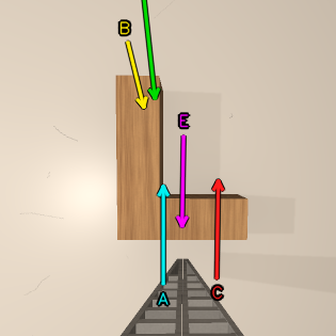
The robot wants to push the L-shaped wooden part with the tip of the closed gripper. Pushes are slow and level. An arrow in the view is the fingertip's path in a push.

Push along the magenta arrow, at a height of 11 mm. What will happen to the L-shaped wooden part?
It slides, and turns clockwise by about 10° (seen from above).
